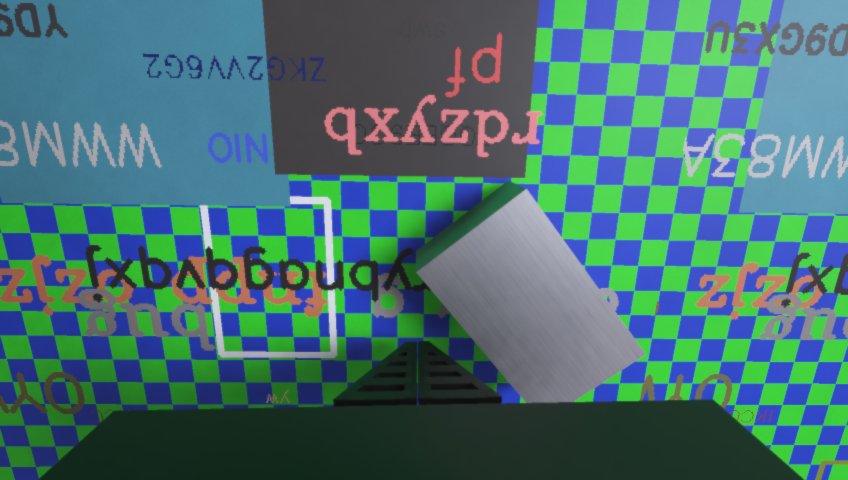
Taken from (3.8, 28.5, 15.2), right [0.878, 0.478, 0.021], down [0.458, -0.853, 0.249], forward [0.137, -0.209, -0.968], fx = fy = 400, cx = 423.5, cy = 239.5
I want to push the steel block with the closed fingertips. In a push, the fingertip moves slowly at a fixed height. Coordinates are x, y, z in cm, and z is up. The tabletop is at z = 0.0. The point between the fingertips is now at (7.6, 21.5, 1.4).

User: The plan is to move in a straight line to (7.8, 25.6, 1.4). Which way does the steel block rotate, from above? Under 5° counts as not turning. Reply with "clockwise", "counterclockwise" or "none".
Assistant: clockwise

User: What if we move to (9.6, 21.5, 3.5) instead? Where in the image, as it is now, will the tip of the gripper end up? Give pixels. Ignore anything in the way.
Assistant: (469, 409)

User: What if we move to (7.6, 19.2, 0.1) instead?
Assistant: (392, 378)
